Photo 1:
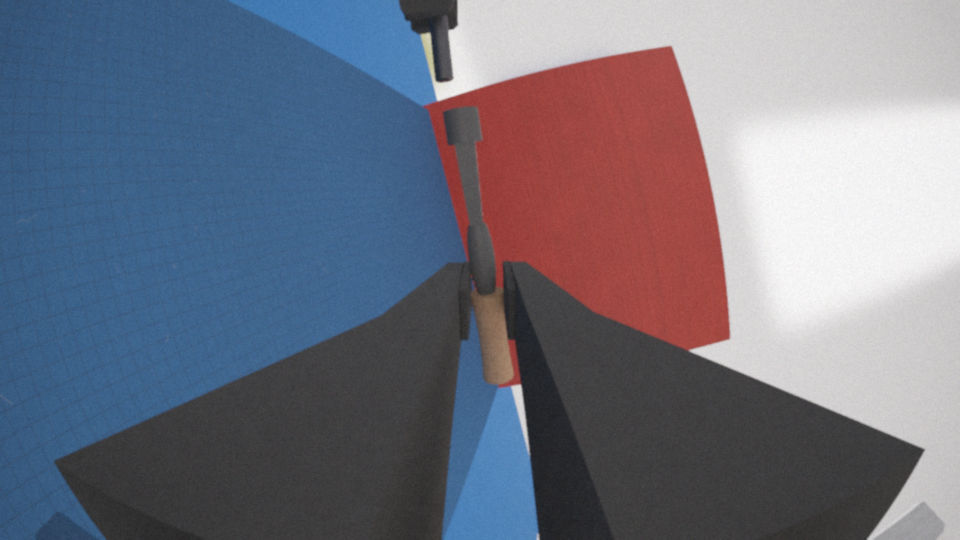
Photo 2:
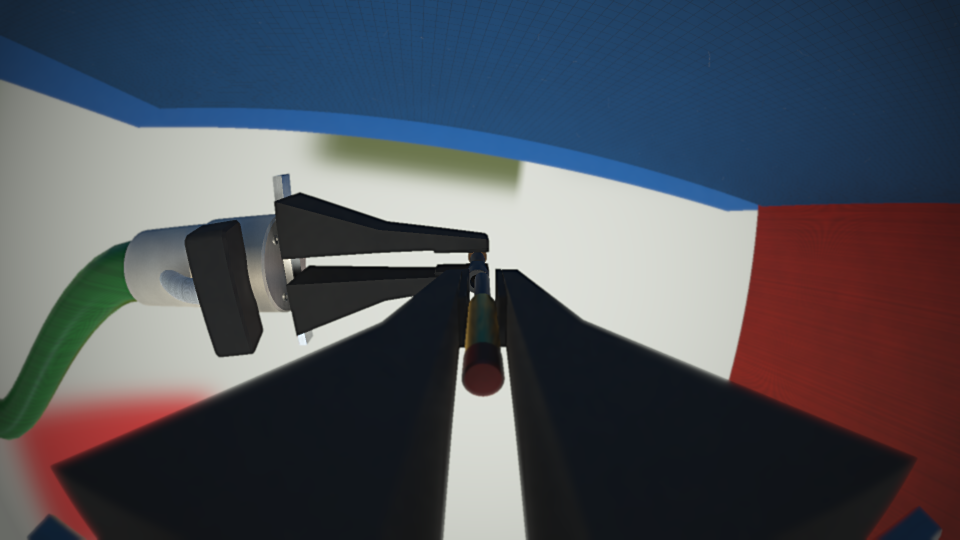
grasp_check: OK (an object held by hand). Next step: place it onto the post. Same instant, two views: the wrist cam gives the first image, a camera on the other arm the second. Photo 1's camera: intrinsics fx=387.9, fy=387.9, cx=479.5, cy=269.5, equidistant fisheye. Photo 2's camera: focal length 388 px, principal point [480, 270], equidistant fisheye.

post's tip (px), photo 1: [444, 81]
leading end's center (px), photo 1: [460, 109]
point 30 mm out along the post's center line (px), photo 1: [455, 178]
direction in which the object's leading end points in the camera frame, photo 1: [-0.14, -0.95, -0.28]
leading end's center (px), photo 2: [477, 281]
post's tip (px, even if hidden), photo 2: [482, 279]
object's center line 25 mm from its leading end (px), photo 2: [477, 268]
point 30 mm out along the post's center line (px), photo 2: [481, 261]
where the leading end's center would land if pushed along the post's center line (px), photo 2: [477, 288]
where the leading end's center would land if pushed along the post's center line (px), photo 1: [456, 78]
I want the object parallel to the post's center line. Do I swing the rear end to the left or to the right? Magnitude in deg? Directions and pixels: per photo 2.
0°
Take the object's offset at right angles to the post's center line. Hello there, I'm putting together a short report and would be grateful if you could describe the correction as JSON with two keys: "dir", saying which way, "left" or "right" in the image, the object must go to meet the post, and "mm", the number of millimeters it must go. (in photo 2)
{"dir": "right", "mm": 2}
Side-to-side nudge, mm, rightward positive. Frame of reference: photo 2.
2 mm
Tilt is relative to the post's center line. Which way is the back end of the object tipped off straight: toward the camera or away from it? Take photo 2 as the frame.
The back end is tipped away from the camera.
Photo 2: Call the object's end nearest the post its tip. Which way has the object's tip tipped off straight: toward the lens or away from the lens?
Toward the lens, by 2°.
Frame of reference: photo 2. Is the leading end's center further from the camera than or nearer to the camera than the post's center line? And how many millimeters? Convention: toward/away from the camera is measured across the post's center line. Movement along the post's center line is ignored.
4 mm further
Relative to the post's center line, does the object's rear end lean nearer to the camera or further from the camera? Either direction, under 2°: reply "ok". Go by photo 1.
ok
